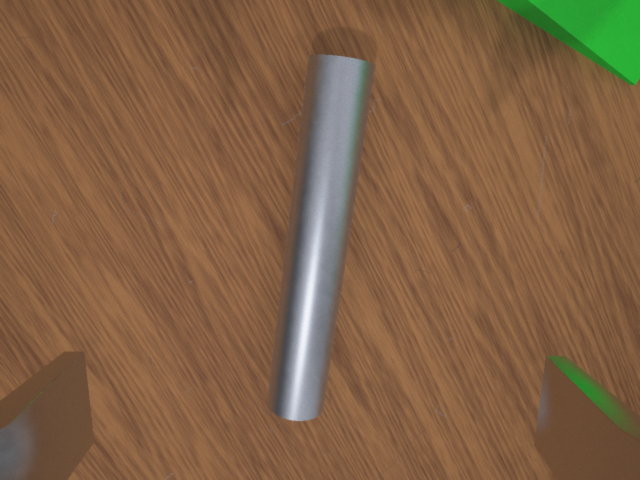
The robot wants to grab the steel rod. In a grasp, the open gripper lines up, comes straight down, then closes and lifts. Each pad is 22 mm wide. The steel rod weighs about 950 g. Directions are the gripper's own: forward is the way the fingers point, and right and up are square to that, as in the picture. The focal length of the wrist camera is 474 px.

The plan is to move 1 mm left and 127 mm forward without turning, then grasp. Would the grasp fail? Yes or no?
Yes
